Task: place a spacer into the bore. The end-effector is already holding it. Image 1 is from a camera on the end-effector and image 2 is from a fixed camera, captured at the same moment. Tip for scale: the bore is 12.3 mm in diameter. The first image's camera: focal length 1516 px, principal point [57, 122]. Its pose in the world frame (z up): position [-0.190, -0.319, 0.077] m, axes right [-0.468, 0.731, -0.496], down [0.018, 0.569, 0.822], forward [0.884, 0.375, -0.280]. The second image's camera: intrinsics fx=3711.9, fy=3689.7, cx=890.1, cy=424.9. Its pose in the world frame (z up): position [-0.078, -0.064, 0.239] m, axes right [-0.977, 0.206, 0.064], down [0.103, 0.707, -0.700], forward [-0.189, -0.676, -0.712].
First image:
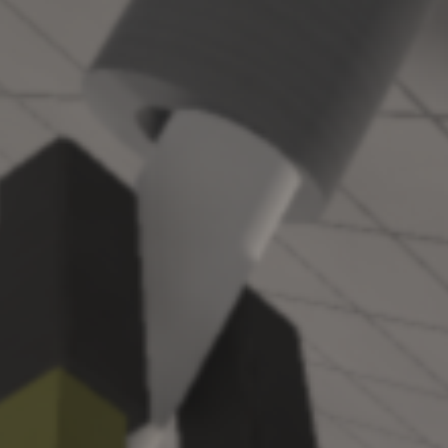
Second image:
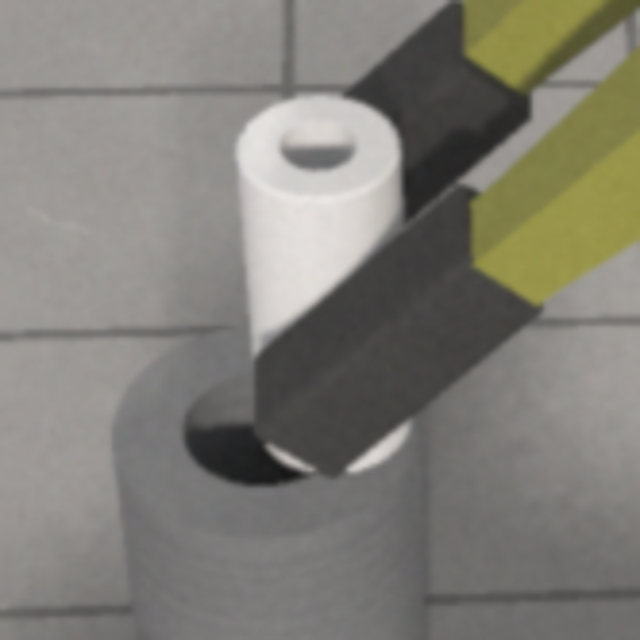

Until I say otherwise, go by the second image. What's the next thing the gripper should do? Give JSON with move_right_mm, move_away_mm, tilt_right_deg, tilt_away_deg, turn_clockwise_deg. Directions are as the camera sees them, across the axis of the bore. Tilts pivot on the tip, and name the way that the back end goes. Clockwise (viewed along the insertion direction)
{"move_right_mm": -5.2, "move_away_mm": -0.3, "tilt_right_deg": 0, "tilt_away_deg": 0, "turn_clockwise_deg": 0}
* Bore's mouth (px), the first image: [200, 149]
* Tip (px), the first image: [234, 150]
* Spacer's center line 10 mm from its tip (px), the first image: [174, 256]
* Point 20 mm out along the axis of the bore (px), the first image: [80, 358]
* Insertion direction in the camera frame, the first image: [0.50, -0.82, 0.28]
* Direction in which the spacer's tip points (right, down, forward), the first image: [0.50, -0.82, 0.28]
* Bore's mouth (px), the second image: [265, 427]
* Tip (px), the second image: [334, 418]
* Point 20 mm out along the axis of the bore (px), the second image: [250, 232]
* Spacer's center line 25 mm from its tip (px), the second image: [319, 171]
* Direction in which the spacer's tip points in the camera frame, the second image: [-0.06, 0.70, 0.71]
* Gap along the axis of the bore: 0.1 mm
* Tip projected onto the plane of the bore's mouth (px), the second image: [335, 420]
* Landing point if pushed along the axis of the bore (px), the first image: [235, 148]

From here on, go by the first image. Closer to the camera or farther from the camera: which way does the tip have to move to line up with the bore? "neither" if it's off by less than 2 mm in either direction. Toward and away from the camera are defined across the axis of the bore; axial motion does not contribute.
Farther

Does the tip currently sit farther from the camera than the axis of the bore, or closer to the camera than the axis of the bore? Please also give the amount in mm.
Closer, 4.6 mm
